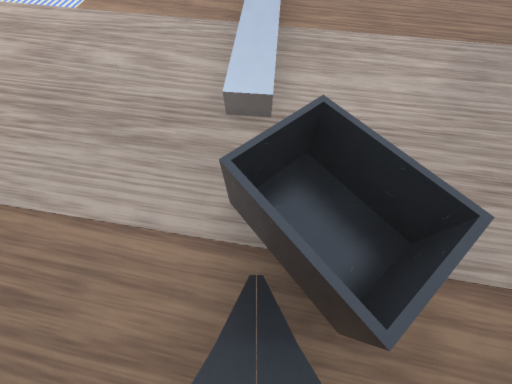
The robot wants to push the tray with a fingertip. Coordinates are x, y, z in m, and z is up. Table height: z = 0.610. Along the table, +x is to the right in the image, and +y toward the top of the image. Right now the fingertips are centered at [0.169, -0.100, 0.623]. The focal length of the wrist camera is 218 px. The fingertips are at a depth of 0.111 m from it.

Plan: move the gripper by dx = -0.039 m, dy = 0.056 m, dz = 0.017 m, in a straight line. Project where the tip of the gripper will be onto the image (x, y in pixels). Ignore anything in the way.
[186, 166]

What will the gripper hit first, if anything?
Nothing

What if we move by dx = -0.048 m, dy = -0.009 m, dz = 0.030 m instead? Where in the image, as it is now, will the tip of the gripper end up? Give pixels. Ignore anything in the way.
[125, 294]

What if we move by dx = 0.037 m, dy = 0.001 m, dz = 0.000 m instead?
[327, 275]

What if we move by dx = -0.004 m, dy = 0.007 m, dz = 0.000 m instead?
[248, 262]
